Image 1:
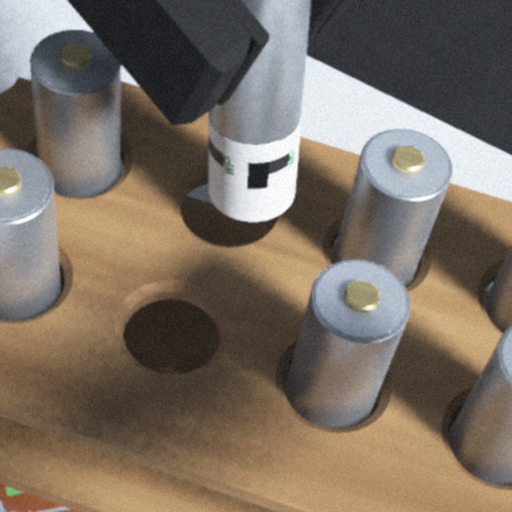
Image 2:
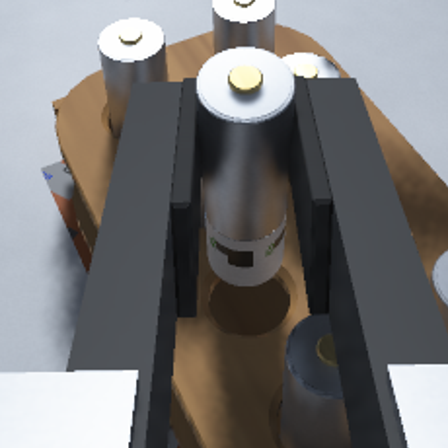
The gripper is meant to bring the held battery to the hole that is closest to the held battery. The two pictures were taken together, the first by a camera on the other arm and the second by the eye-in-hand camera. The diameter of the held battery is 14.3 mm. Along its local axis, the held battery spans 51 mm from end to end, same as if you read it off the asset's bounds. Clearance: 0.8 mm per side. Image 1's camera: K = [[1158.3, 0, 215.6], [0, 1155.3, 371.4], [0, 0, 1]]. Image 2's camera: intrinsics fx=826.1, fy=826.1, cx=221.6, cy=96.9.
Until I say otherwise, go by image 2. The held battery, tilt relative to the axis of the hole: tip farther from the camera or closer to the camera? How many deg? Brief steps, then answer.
If it were straight, the held battery would be seen about 34° from end-on
It's seen about 28° from end-on
Its back end leans 34 - 28 = 6° closer to the camera, so its tip points farther from the camera
=> 6° farther

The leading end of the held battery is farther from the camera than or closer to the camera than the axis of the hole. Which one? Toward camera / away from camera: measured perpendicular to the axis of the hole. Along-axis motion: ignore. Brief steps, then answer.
Image 2: tip at (245, 252), hole at (249, 294)
Image 1: tip at (251, 191), hole at (226, 204)
Let g be the gap along the axis, d the offset away from image 2's camera, and s the offset to the right in image 2
s ≈ -0.6 mm
In image 2 it looks 7.7 mm out along the axis: 0.53 g + 0.85 d = 7.7
In image 1 it looks 2.7 mm out along the axis: 0.63 g - 0.5 d - 0.6 s = 2.7
Solving: g = 7.3 mm, d = 4.5 mm
=> farther
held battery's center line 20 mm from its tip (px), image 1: (255, 99)
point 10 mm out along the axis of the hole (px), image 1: (231, 165)
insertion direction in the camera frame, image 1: [-0.08, 0.50, 0.86]
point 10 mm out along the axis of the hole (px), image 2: (249, 265)
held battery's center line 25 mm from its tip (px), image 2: (245, 179)
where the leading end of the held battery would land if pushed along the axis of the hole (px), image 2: (245, 274)
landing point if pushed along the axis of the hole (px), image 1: (247, 218)
